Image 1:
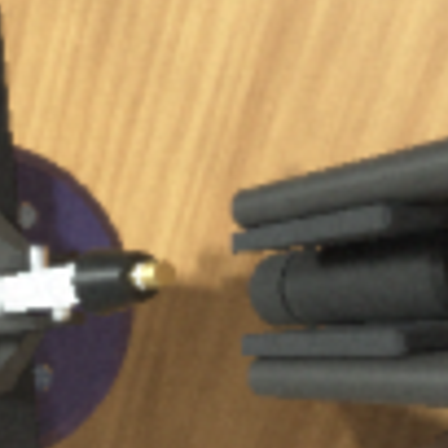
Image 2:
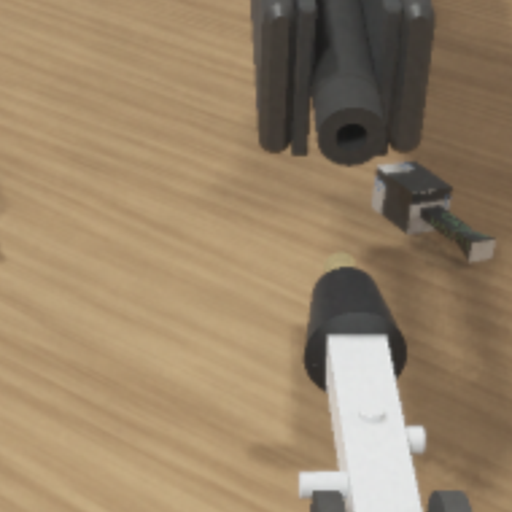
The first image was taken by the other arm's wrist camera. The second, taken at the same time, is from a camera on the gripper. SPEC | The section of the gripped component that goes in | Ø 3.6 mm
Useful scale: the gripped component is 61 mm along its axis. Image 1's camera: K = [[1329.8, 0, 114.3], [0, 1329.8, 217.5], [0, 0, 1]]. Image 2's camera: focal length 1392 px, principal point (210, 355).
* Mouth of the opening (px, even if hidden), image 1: (281, 290)
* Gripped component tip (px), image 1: (165, 273)
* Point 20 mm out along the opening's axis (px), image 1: (207, 297)
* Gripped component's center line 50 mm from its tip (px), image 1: (11, 294)
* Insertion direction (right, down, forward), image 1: [0.37, -0.10, -0.92]
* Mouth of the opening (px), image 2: (351, 137)
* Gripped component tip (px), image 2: (339, 265)
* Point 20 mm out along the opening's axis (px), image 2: (366, 230)
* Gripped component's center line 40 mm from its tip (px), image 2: (380, 498)
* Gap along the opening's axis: 29 mm
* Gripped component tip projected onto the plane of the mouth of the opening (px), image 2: (321, 125)
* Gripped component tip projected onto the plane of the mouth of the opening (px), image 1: (265, 258)
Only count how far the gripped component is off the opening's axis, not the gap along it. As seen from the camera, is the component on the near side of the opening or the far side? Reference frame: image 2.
near
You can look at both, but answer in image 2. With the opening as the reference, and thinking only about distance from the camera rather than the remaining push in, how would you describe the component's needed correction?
Further from the camera
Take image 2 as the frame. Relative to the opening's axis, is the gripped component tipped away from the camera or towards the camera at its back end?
Towards
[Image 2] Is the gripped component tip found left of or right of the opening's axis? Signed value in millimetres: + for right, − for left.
-3
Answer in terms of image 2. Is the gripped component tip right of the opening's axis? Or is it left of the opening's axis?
Left
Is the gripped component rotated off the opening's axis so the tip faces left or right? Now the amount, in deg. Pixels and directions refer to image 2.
Left, 1.5°
